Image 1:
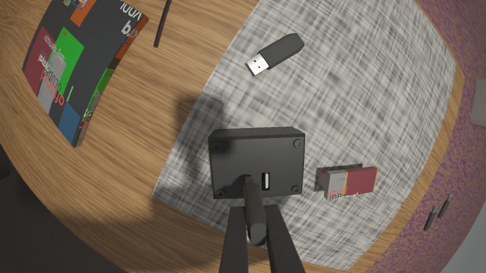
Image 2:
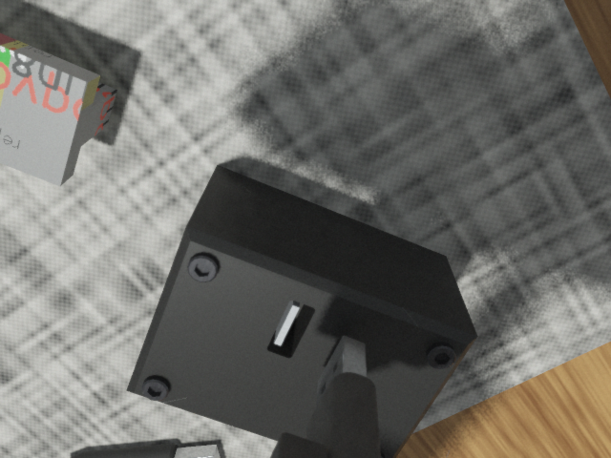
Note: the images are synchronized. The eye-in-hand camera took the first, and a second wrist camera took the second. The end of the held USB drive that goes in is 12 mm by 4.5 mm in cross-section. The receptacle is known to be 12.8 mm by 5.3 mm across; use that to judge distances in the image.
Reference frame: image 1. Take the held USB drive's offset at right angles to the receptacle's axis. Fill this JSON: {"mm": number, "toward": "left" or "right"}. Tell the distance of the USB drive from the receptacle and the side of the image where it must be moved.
{"mm": 10.3, "toward": "right"}

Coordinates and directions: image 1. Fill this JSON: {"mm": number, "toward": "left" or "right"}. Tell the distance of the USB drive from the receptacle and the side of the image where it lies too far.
{"mm": 10.3, "toward": "left"}
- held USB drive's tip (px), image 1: (249, 185)
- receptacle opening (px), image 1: (265, 181)
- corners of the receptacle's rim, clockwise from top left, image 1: (261, 172), (269, 172), (269, 190), (261, 191)
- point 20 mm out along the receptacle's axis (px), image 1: (270, 197)
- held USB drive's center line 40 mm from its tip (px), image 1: (256, 226)
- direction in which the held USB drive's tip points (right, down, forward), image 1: [-0.05, -0.18, 0.98]
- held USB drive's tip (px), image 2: (341, 362)
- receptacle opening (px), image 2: (290, 330)
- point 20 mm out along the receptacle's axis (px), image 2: (283, 403)
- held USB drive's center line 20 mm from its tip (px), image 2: (340, 443)
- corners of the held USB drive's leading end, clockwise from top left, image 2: (343, 334), (365, 342), (338, 389), (317, 381)
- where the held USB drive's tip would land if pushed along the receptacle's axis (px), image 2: (340, 348)
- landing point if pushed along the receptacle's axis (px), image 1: (248, 182)
